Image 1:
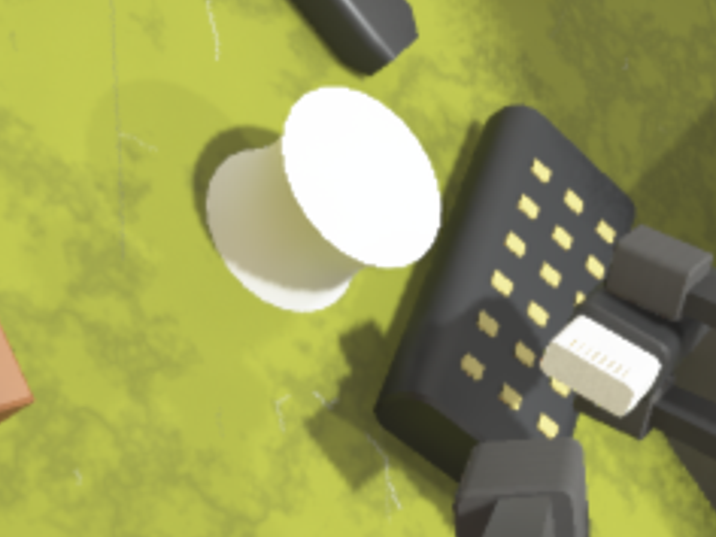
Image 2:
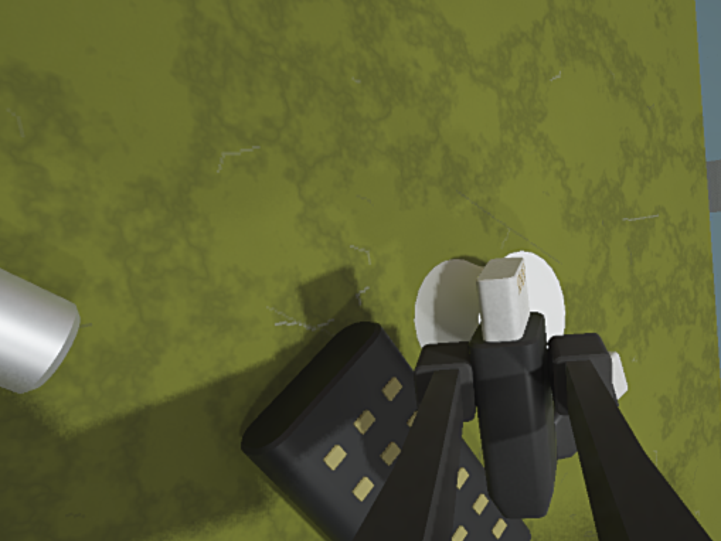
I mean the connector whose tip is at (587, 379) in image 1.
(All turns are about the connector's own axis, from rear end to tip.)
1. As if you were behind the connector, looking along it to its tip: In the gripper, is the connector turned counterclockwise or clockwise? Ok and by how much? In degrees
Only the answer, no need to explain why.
Counterclockwise, 9°

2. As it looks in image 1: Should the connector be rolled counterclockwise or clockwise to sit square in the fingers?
Counterclockwise

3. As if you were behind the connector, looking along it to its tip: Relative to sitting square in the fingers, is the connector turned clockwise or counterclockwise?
Counterclockwise

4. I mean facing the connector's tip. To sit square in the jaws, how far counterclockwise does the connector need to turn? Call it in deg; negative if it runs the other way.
9
